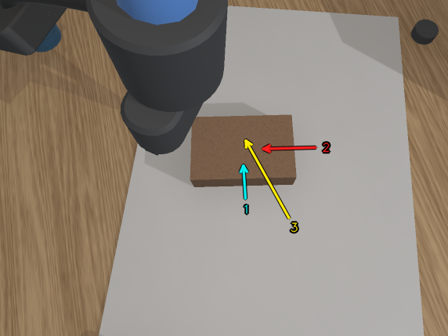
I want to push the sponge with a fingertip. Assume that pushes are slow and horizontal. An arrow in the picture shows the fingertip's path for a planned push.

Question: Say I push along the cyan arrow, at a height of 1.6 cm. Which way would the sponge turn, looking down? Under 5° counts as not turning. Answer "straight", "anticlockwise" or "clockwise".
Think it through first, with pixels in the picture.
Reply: The push goes from (245, 198) to (243, 165).
In the picture, it goes mostly up.
The center of mass is at (242, 151).
The push's line passes through the center of mass.
Pushing up, through the center of mass, slides it with almost no turn.
Answer: straight
